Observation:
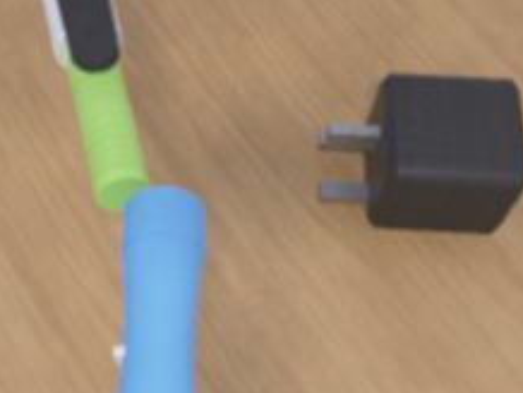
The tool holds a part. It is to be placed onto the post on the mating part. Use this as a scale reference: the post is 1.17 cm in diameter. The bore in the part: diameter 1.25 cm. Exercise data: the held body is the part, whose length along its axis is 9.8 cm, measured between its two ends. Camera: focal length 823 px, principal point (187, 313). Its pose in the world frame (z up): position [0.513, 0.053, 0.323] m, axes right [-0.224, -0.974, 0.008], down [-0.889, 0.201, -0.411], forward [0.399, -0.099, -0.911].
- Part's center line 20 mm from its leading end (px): (161, 290)
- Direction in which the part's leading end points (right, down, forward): [0.02, -0.88, 0.47]

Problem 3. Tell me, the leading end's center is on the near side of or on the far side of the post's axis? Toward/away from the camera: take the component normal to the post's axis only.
Far side
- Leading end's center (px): (164, 210)

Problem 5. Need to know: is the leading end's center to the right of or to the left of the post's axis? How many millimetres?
8 mm right

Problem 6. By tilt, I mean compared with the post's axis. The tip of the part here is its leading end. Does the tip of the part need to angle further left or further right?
Further left
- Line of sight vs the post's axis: 54.6°
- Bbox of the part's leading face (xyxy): [124, 185, 204, 232]
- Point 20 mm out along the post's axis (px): (142, 274)

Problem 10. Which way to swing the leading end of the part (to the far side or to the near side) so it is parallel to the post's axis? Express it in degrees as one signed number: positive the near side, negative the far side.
2.2
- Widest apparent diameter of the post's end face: 55 px
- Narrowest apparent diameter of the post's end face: 32 px

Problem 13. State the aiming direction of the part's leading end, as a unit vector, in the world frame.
[0.97, -0.25, -0.06]

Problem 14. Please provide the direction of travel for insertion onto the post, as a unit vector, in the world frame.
[1.00, 0.00, -0.05]
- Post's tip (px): (123, 194)
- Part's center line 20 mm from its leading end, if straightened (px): (185, 288)
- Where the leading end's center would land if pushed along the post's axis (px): (162, 202)
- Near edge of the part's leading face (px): (159, 185)
